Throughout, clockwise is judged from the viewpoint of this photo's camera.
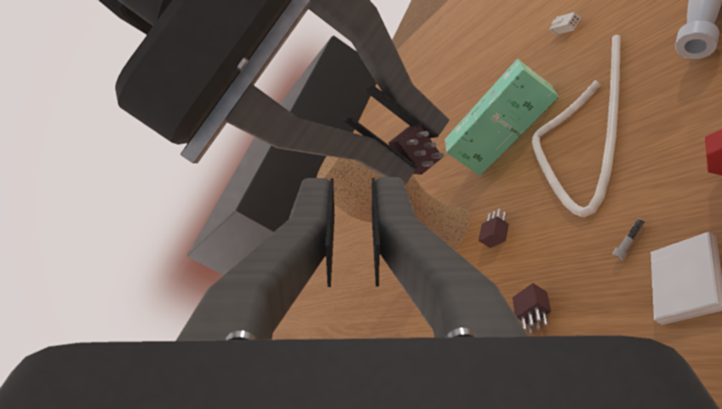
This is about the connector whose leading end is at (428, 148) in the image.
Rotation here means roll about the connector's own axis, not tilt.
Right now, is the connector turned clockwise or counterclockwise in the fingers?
clockwise
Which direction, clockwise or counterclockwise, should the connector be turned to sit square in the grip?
counterclockwise
